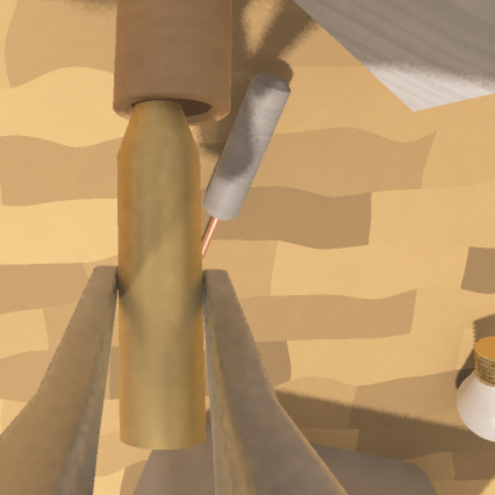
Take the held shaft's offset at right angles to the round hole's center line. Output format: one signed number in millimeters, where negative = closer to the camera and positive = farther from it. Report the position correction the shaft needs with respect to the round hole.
5.1

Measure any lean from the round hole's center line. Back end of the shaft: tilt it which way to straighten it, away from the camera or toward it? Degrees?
Toward the camera, 2°

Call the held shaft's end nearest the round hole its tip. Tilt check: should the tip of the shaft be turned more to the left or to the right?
right

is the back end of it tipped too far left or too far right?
right

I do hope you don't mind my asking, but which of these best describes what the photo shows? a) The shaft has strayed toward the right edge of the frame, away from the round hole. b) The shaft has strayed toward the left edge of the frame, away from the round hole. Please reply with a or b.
b
